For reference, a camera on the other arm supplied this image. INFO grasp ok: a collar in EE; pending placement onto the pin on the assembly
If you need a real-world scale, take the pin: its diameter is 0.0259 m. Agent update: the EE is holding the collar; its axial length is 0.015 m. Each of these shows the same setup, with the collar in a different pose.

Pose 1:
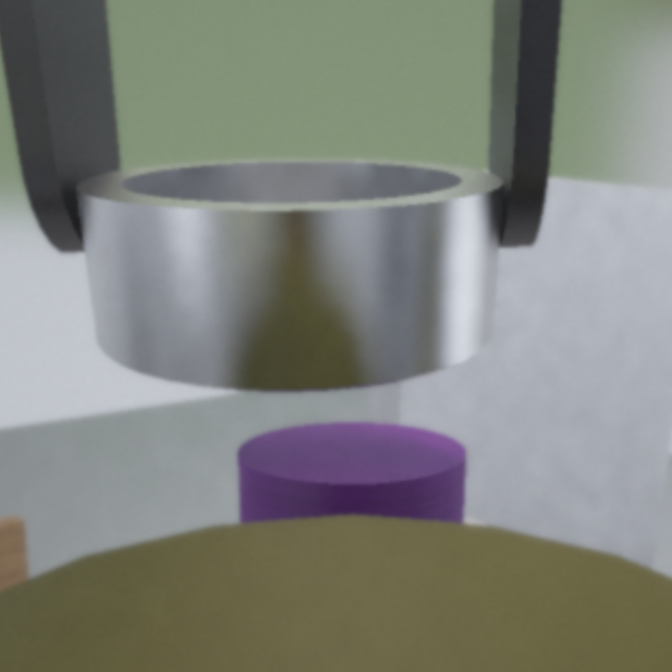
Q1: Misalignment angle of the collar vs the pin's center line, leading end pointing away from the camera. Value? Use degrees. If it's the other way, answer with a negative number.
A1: 9

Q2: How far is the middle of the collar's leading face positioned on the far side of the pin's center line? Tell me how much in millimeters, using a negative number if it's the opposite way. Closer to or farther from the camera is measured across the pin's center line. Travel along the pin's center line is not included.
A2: -3.8
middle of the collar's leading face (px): (297, 326)
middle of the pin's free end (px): (351, 448)
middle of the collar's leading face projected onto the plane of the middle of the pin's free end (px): (299, 458)
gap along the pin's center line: 14.4 mm

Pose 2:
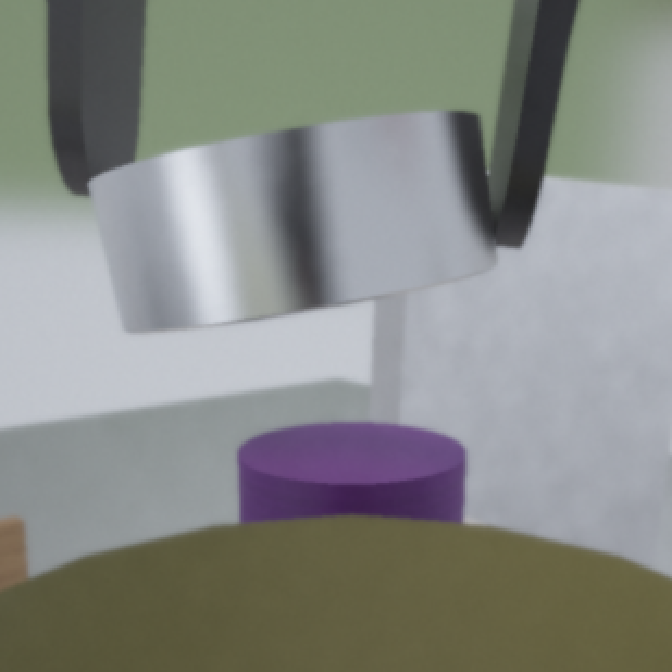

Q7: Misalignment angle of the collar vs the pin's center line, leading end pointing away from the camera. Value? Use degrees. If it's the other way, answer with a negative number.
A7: -1

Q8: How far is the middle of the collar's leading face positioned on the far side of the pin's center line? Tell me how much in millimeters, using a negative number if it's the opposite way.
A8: 0.4
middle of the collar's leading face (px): (310, 296)
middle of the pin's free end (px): (351, 448)
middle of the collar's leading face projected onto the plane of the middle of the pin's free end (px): (312, 448)
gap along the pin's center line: 17.1 mm

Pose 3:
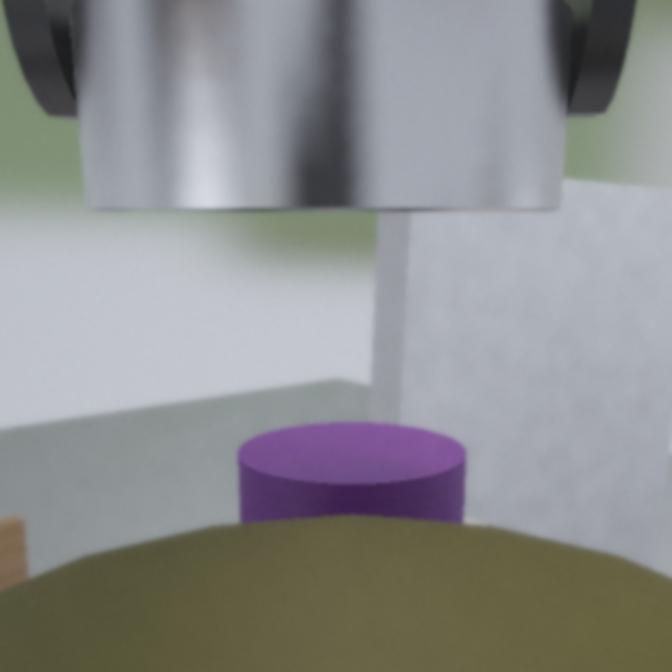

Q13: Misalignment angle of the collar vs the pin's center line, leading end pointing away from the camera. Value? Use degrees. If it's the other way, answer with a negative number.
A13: 0

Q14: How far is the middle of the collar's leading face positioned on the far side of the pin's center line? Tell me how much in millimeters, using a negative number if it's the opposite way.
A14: -15.1
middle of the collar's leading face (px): (325, 212)
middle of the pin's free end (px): (351, 448)
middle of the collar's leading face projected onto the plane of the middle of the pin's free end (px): (327, 491)
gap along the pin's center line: 25.9 mm

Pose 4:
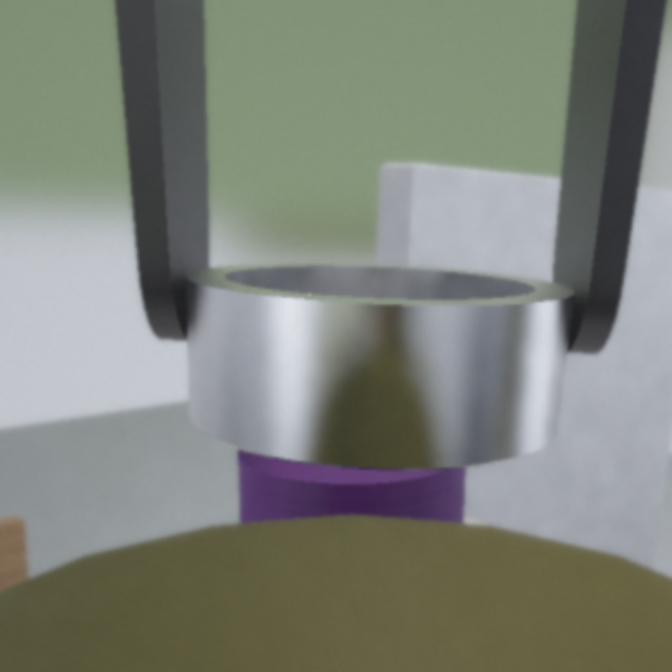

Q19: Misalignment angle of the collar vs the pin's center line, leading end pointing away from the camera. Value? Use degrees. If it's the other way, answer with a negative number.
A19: 1

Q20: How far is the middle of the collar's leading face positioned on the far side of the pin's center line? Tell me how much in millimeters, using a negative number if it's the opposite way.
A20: -0.5
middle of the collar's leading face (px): (373, 414)
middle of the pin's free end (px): (351, 448)
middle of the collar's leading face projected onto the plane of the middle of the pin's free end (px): (373, 450)
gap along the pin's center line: 4.2 mm

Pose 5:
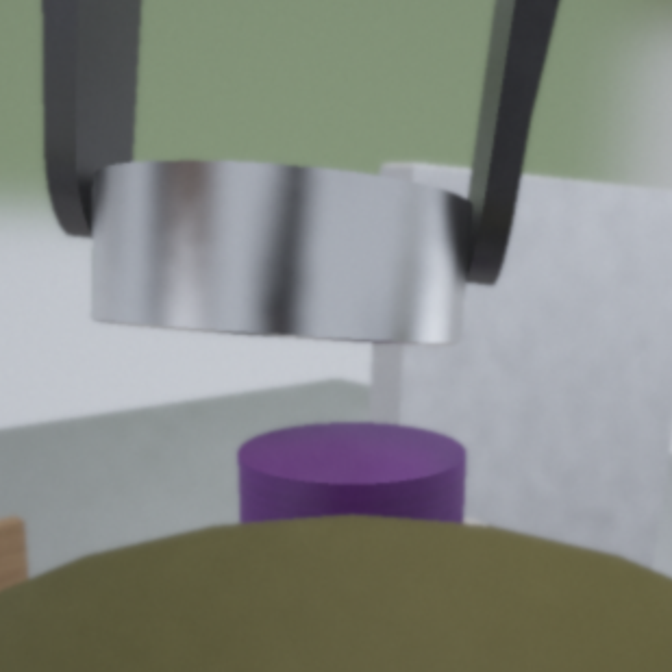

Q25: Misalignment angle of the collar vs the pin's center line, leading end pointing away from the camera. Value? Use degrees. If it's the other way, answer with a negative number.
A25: -6

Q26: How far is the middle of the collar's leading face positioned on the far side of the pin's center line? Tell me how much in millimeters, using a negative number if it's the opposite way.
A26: 2.6
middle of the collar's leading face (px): (279, 331)
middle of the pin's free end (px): (351, 448)
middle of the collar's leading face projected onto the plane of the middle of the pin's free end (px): (282, 443)
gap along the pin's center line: 13.0 mm

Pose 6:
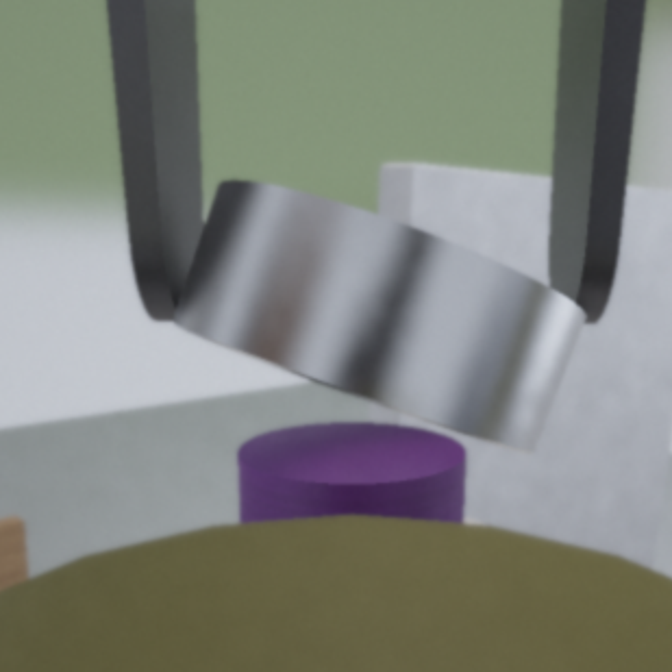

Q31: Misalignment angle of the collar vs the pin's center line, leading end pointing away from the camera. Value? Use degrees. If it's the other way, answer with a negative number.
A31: -10

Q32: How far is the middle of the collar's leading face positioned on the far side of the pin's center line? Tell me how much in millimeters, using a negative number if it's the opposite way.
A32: -3.1
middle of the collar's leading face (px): (354, 388)
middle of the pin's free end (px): (351, 448)
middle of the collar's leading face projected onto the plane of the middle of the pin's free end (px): (354, 456)
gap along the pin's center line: 7.6 mm

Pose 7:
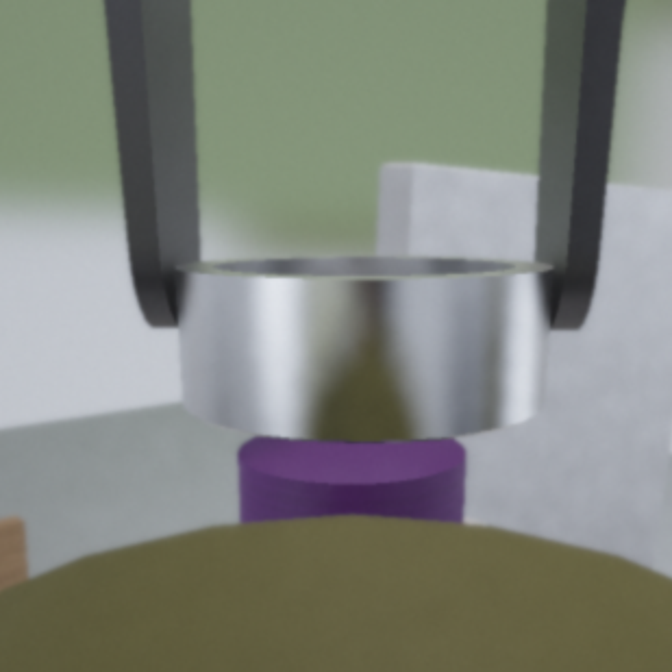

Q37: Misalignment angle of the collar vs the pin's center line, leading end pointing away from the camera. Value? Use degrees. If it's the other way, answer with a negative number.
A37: 0

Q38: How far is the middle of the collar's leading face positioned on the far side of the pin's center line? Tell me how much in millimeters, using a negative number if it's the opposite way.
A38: 1.8
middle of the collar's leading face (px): (363, 397)
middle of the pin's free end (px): (351, 448)
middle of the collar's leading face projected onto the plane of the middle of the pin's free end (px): (363, 444)
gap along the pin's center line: 5.6 mm

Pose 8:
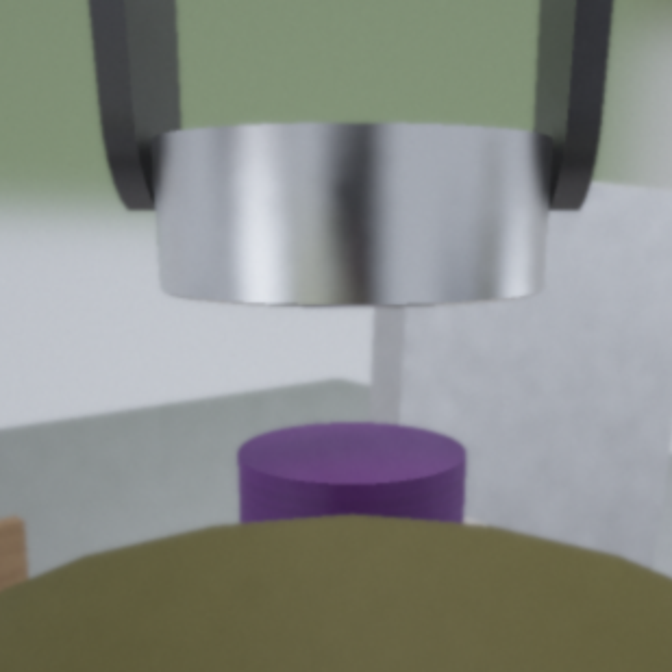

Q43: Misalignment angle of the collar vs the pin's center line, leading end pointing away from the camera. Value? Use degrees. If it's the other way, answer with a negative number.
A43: 0

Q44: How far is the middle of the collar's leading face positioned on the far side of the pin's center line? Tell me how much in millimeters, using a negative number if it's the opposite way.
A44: 0.0
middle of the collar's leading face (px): (351, 287)
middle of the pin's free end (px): (351, 448)
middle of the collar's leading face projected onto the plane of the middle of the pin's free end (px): (351, 448)
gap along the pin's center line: 18.0 mm
